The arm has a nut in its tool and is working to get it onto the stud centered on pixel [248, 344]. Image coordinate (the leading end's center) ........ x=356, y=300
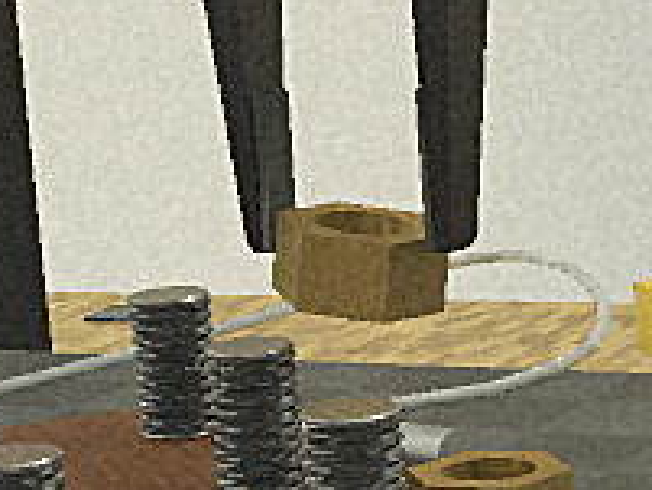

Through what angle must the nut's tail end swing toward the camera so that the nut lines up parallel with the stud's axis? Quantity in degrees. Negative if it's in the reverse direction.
-4
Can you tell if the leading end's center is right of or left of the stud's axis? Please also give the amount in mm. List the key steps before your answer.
Leading end at x=356, y=300, stud at x=248, y=344
Gap along the axis ≈ 4.0 mm
Pushed straight on, it lands at x=358, y=323
Its miss has a component of 111.6 px right
Scale that way ≈ 6.01 px/mm
Offset = 111.6 / 6.01 = 18.6 mm
Final answer: 18.6 mm right
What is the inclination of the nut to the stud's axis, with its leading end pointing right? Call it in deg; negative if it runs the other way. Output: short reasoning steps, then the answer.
Leading end at x=356, y=300
10 mm back along its center line: x=361, y=243
If it were straight, that would be at x=351, y=242
The difference has a component of 9.8 px right
At about 6.02 px/mm, that's 9.8 / 6.02 = 1.6 mm
Its tail end leans asin(1.6 / 10) = 9° that way, so its leading end points left
Final answer: -9
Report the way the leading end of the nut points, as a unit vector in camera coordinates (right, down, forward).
[-0.03, 0.98, 0.21]
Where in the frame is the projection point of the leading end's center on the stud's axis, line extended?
x=246, y=321
